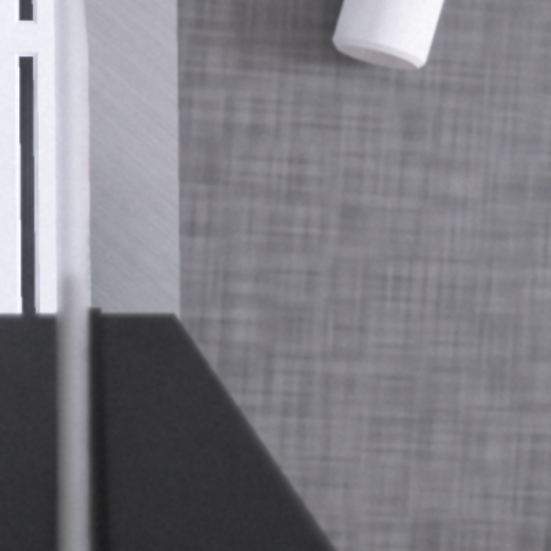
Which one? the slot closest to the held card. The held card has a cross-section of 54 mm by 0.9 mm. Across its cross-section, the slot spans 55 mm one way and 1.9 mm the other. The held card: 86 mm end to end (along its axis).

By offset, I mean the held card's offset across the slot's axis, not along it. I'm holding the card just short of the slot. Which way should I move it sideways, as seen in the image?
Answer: Left.
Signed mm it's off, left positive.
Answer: -6 mm
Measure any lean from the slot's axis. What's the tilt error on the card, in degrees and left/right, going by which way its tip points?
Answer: 7° right
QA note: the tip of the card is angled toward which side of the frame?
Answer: Right
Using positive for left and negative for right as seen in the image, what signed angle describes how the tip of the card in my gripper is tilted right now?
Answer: -7°
